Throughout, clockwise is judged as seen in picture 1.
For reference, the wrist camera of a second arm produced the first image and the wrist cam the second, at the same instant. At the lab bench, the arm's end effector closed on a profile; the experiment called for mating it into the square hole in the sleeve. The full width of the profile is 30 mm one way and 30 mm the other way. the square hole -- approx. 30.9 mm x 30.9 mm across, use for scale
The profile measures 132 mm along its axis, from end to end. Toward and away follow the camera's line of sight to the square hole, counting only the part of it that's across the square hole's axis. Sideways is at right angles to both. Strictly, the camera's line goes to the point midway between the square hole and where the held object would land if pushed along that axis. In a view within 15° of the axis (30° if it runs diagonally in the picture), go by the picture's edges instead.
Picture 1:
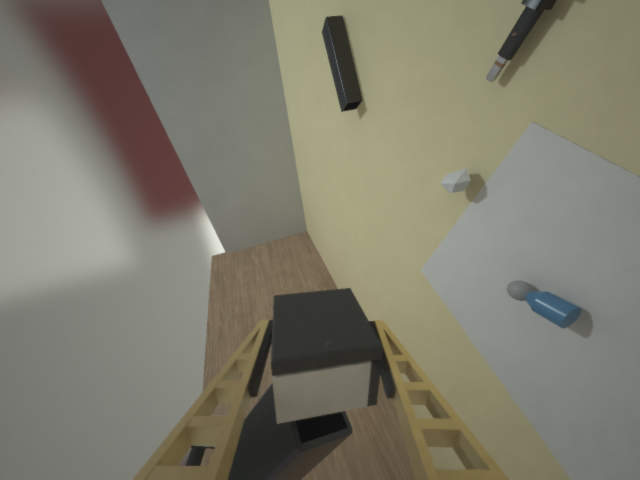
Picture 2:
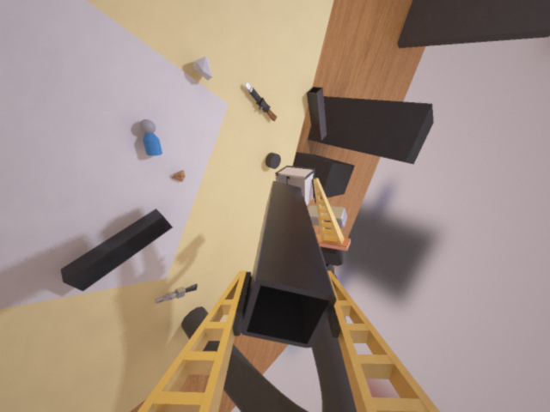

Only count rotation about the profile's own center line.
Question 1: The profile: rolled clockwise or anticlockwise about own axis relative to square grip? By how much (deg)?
Anticlockwise, 16.4°

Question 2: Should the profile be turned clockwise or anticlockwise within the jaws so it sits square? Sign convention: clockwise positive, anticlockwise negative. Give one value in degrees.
16.4

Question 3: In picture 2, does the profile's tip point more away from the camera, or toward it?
Away
